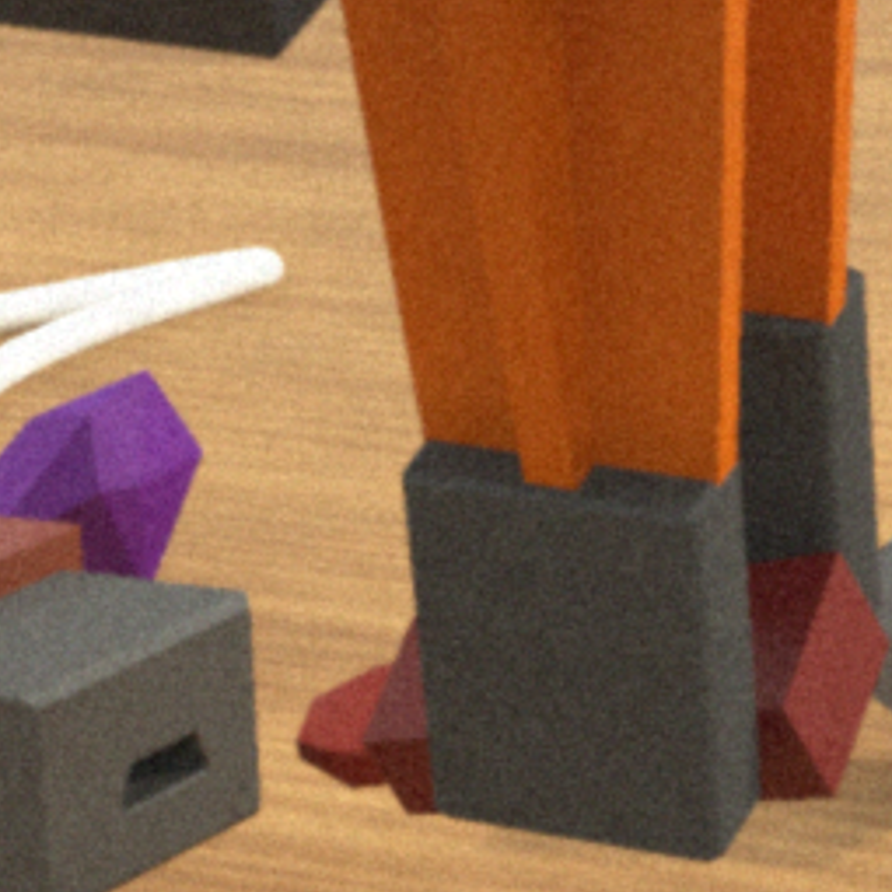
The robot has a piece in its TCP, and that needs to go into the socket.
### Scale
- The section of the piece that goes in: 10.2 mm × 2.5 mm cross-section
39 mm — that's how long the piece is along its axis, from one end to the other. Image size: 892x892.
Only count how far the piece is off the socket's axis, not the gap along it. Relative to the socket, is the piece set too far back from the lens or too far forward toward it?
Too far forward toward the lens, 5 mm.
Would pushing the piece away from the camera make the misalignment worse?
No
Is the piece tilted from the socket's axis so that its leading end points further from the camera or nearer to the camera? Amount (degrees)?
Further, 1°
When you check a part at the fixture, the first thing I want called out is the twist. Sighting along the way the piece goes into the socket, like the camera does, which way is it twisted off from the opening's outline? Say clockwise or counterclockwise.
counterclockwise
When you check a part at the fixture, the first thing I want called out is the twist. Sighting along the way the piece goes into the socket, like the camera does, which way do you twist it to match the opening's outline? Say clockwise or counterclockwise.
clockwise
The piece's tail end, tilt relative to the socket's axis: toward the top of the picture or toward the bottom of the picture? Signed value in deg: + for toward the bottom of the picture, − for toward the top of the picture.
-11
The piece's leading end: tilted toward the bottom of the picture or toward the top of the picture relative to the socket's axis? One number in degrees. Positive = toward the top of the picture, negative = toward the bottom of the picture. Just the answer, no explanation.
-11
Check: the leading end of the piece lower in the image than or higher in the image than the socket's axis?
Higher
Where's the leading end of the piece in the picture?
(308, 725)
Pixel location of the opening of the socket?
(164, 770)
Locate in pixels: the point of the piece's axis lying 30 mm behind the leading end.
(709, 686)
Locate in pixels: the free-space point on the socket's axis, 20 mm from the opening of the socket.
(419, 803)
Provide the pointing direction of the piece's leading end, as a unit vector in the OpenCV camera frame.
[-0.84, 0.06, 0.55]
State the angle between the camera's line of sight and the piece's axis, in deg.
58°
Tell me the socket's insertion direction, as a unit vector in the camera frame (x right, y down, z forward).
[-0.84, -0.12, 0.53]
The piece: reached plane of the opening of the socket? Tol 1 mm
No
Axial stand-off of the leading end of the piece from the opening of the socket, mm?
14 mm
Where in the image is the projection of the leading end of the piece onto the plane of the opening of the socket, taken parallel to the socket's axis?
(136, 704)
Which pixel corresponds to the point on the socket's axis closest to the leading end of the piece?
(335, 792)
